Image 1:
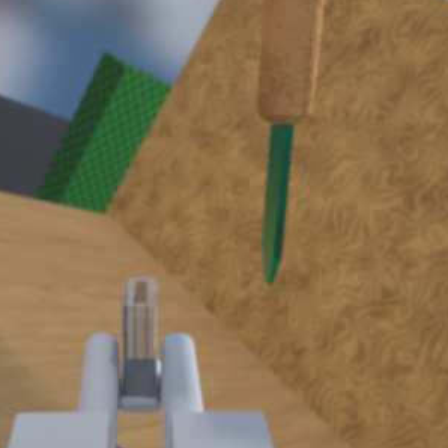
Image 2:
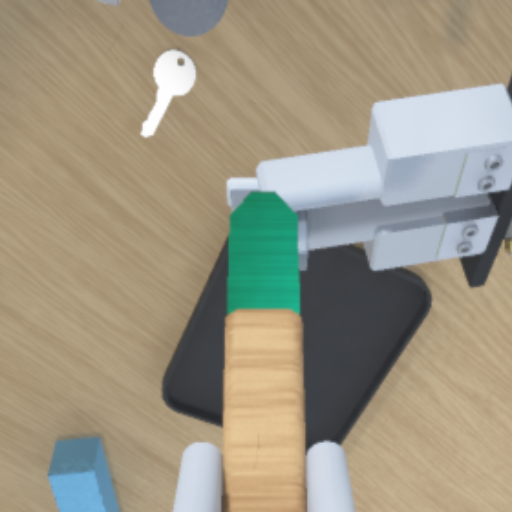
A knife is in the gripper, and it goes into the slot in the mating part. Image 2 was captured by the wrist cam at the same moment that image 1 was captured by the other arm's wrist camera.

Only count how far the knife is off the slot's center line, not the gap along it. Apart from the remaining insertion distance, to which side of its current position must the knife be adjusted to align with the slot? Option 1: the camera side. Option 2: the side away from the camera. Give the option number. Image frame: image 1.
1
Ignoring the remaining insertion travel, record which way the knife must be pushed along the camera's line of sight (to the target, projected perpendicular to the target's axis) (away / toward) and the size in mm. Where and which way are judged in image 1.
Toward, 4 mm
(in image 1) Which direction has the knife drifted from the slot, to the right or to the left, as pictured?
It has drifted to the right.
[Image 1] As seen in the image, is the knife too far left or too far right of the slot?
Too far right
